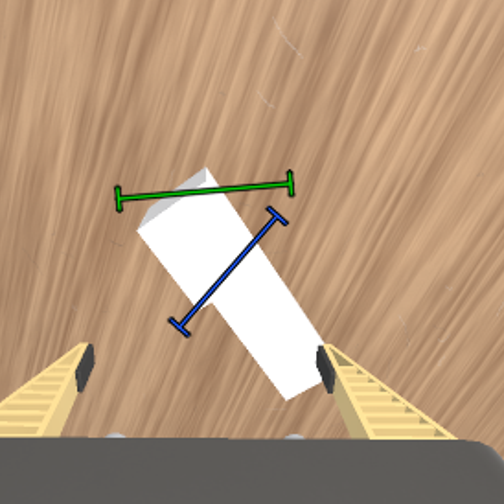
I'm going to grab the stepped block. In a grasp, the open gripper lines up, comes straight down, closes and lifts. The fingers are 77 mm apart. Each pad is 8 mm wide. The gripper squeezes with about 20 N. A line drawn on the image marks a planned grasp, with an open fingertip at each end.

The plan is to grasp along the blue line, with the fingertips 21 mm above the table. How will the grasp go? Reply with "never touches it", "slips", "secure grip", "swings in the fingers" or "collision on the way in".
slips
